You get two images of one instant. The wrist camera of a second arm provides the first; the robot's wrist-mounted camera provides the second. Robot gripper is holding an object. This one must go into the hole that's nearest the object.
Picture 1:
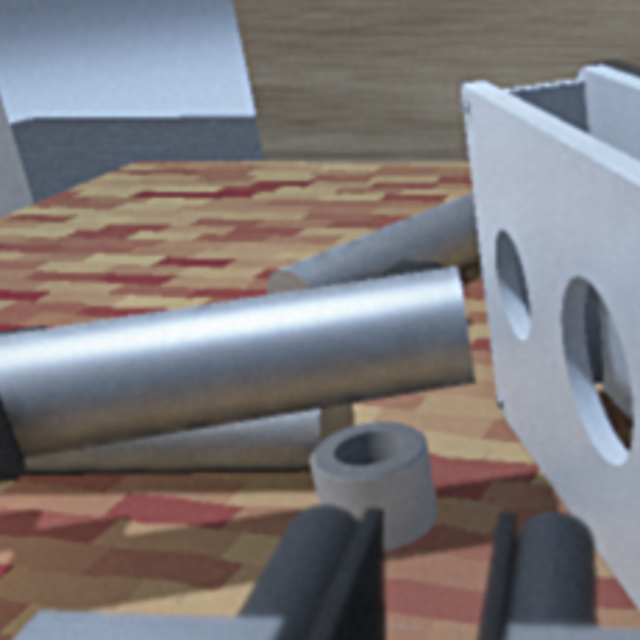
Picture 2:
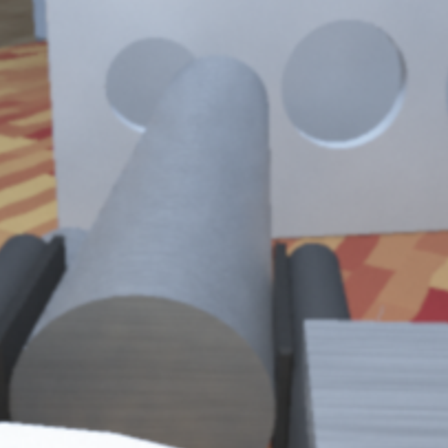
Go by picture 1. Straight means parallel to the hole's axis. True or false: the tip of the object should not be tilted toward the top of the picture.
False
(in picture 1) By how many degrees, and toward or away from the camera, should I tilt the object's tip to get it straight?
10 degrees, away from the camera.
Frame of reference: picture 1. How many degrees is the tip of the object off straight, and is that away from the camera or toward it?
10°, toward the camera
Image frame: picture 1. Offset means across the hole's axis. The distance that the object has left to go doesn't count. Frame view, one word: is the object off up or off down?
down
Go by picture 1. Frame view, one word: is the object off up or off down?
down
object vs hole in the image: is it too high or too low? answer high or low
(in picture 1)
low
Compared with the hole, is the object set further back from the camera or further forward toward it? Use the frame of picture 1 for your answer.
Further forward
